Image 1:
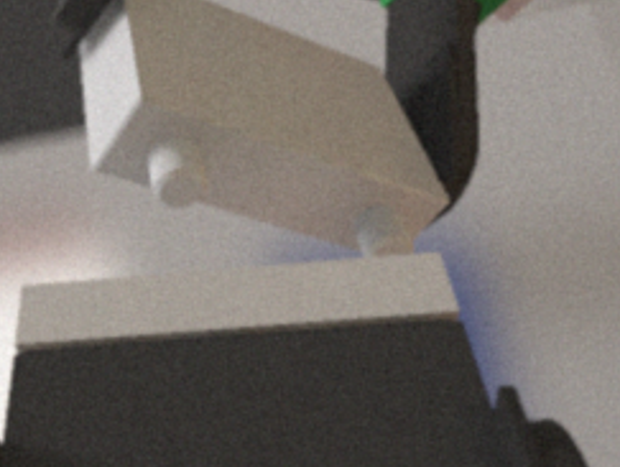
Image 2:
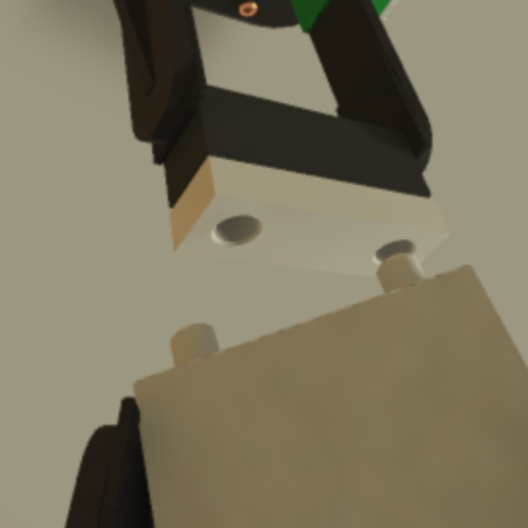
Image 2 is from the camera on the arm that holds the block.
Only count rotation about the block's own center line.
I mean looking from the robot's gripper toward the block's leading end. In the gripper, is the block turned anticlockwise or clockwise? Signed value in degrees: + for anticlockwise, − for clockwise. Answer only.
-2
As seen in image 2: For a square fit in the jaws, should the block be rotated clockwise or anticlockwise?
Anticlockwise
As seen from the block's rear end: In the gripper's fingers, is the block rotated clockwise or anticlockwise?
Clockwise
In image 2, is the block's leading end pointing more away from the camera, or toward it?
Away
